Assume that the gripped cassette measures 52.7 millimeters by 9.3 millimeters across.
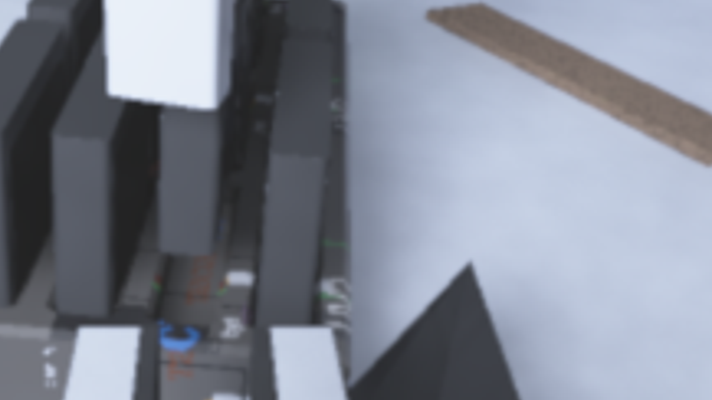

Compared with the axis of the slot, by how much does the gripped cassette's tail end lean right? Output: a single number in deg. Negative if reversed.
0
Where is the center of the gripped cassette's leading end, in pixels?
(201, 184)
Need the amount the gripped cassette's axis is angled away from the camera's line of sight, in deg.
65°
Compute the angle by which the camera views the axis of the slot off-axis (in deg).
62°
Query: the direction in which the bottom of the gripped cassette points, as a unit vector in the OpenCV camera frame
[-0.04, 0.81, 0.58]
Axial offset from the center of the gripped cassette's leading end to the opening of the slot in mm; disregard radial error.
12 mm
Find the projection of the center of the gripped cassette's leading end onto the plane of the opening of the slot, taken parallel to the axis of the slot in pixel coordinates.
(198, 243)
